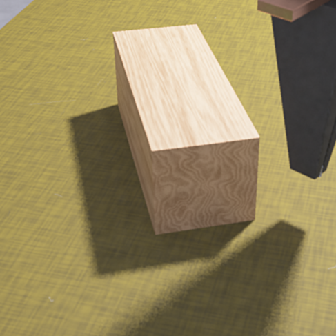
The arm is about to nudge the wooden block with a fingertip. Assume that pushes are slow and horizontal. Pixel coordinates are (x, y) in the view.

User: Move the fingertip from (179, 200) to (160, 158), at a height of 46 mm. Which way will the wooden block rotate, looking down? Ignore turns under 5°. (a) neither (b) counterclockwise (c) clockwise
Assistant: a
